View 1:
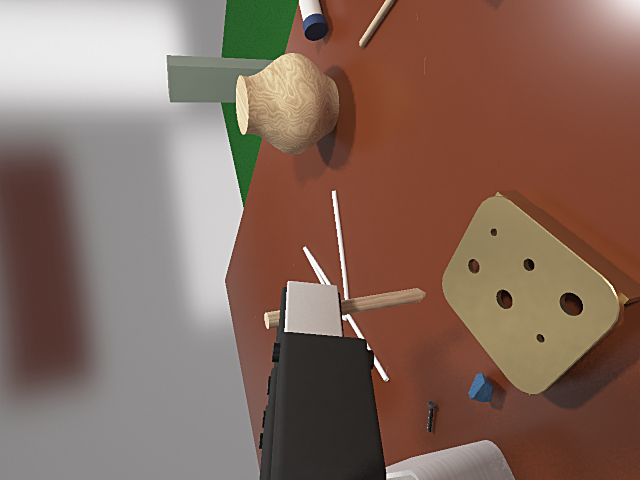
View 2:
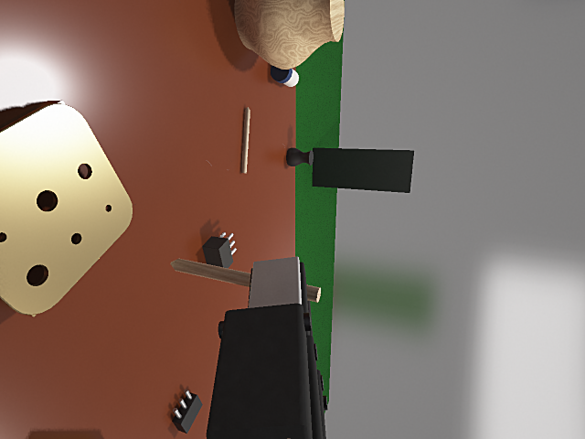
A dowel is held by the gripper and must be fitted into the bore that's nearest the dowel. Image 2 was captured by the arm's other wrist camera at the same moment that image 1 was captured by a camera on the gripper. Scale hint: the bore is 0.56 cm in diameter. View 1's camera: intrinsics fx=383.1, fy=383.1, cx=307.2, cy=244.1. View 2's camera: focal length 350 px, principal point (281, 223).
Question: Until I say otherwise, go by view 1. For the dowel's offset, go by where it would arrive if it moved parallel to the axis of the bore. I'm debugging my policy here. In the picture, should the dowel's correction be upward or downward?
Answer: Upward
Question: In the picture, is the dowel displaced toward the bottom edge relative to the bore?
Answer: Yes
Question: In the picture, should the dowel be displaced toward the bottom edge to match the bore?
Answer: No
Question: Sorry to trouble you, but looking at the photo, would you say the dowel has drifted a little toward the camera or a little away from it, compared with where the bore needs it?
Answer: toward
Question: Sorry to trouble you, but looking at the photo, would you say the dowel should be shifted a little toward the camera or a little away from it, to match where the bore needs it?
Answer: away
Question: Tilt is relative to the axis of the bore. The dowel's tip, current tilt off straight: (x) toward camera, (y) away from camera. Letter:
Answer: y
